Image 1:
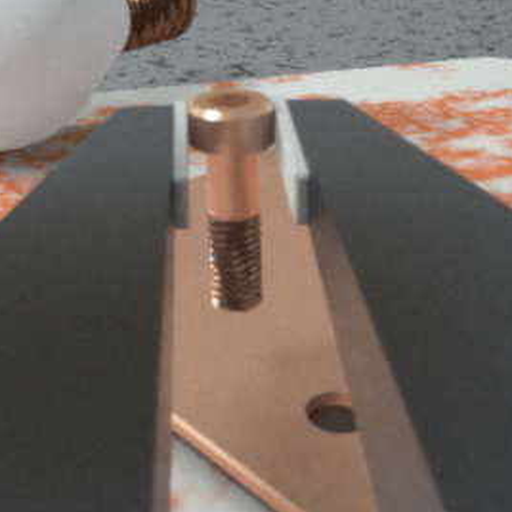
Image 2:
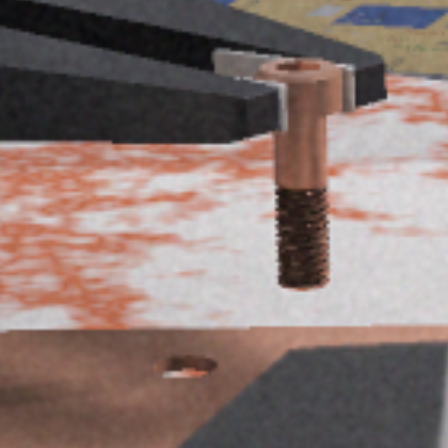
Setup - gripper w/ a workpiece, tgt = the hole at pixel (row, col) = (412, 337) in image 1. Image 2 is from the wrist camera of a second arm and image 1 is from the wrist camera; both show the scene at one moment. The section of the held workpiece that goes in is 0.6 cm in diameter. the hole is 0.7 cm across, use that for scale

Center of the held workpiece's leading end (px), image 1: [237, 300]
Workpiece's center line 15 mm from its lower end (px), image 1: [233, 179]
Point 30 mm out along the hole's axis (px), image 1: [339, 149]
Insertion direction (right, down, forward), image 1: [0.06, 0.96, 0.29]
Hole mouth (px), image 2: [185, 366]
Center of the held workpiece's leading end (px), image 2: [303, 283]
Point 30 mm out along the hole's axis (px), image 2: [173, 97]
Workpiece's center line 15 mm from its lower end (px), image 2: [300, 149]
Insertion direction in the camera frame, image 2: [0.01, 0.95, 0.30]
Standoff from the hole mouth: 8.7 mm
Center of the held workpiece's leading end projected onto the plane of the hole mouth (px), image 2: [305, 358]
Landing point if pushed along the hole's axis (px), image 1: [239, 366]
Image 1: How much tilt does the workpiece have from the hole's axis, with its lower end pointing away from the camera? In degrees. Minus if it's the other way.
0
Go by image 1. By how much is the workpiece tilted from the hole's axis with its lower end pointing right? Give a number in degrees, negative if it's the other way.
0
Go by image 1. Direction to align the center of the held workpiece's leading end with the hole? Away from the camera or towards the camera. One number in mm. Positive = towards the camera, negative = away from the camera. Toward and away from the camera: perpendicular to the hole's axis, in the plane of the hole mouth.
+7.6
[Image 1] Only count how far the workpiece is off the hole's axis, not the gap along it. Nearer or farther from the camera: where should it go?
nearer
